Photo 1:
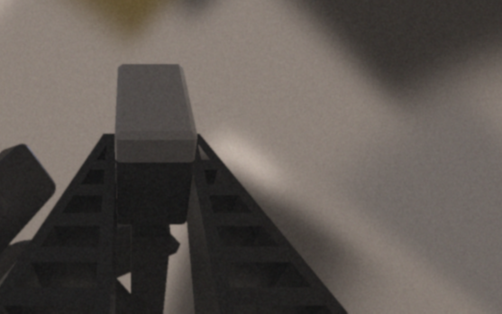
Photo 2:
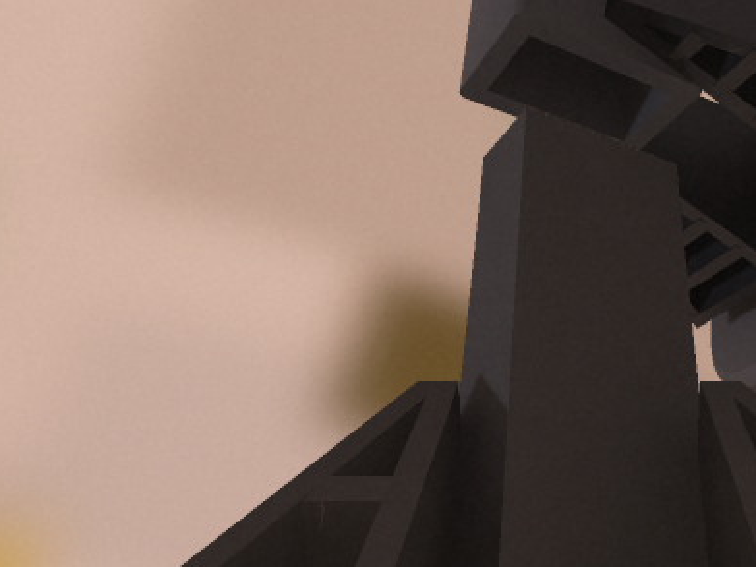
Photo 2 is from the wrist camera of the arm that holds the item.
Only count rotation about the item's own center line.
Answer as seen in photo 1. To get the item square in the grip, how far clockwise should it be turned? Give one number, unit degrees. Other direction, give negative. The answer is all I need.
+31.2

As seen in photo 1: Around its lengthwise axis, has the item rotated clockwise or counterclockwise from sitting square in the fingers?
counterclockwise
